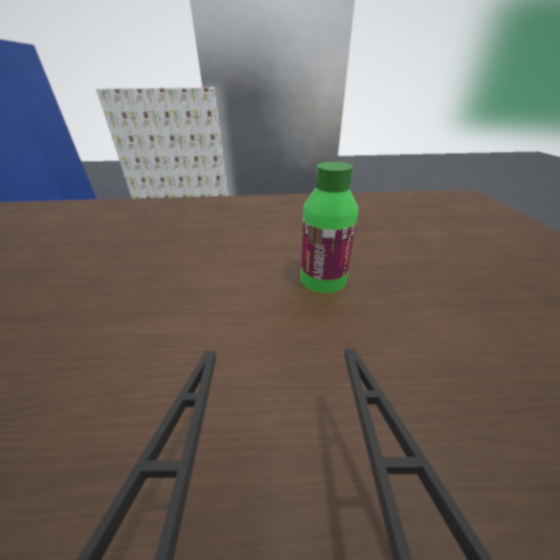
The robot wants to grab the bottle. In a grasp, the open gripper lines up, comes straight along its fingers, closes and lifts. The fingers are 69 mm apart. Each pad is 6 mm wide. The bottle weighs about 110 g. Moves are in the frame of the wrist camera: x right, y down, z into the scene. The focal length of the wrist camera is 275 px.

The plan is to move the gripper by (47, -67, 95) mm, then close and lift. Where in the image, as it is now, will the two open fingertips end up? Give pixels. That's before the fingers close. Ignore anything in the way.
(294, 248) and (372, 247)

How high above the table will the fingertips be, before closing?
46 mm

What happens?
It slips out as the fingers close.

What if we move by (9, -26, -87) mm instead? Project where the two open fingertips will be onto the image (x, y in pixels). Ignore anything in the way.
(162, 345) and (481, 340)

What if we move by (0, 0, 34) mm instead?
(227, 340) and (332, 338)

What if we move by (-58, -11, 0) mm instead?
(107, 332) and (237, 331)

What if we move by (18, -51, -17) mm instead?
(246, 255) and (392, 253)

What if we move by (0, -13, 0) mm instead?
(215, 330) and (344, 328)

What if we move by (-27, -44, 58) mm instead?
(198, 274) and (290, 273)

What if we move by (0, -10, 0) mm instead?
(215, 336) and (344, 334)

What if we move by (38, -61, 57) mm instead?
(284, 251) and (377, 250)
